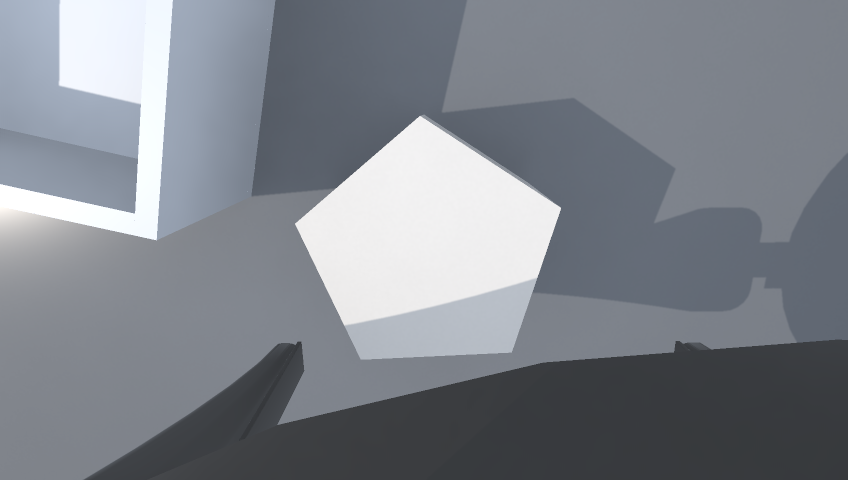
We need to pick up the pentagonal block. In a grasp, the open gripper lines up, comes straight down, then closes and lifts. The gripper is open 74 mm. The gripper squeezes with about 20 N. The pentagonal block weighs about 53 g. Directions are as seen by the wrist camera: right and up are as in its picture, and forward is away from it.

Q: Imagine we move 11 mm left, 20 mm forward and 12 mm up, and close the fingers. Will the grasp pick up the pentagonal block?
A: Yes.
